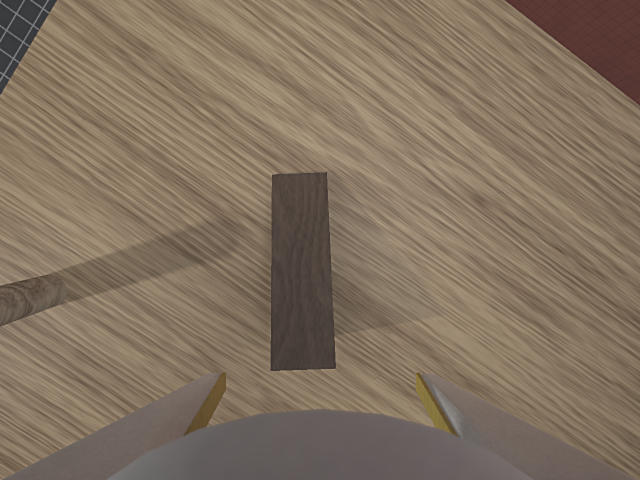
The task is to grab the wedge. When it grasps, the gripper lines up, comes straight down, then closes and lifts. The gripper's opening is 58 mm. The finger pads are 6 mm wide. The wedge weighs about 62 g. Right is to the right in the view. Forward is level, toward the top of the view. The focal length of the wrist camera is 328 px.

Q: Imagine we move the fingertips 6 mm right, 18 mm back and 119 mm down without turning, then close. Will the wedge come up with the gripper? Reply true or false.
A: false

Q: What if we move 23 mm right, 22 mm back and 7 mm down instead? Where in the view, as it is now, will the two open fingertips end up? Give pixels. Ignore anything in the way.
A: (304, 433) and (478, 434)

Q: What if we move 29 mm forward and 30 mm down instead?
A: (246, 270) and (395, 270)
